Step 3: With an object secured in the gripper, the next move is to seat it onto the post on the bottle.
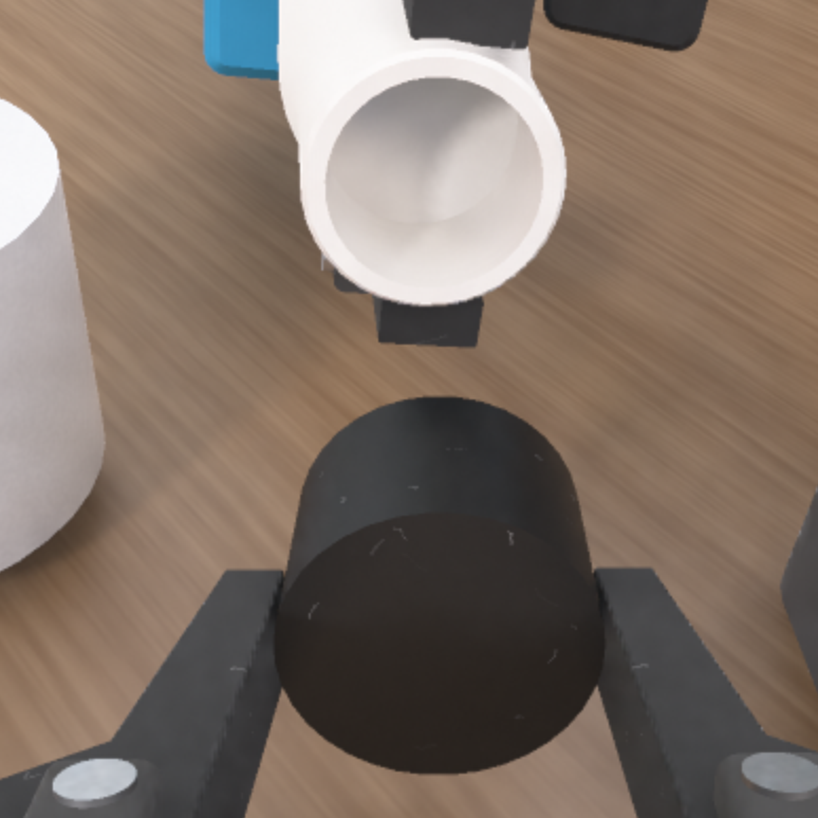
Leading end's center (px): (439, 520)
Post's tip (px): (435, 188)
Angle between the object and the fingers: 14.1 deg
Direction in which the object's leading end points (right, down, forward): [-0.02, -0.52, 0.86]
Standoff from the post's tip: 3 mm
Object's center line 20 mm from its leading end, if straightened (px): (463, 658)

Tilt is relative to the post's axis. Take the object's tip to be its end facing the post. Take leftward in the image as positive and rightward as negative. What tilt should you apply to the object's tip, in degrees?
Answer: 4.8°

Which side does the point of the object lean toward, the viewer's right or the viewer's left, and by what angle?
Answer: The viewer's right, 4.8°

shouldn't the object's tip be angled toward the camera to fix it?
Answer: yes

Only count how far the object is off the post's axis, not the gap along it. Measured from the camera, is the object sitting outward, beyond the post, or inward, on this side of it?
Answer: Outward

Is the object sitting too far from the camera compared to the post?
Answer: Yes
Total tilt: 8.7 deg
